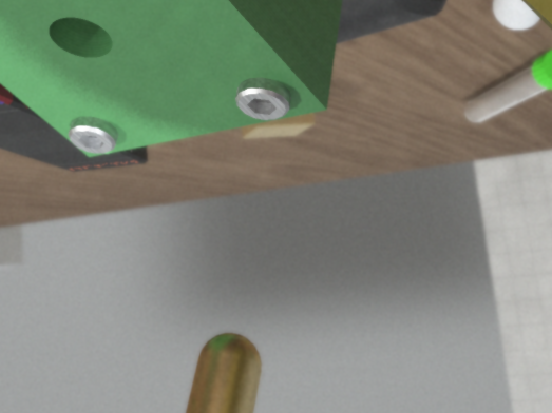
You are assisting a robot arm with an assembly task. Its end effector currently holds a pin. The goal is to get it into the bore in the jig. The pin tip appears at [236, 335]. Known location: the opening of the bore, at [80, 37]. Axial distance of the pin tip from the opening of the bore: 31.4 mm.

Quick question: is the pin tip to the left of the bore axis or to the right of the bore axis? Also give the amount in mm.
right, 23.9 mm
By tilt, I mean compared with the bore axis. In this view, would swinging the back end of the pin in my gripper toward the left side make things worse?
Yes
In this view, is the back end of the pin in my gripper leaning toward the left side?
Yes
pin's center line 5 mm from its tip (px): [225, 385]
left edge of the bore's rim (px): [48, 30]
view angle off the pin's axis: 70°
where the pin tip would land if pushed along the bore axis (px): [281, 77]
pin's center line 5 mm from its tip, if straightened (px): [227, 385]
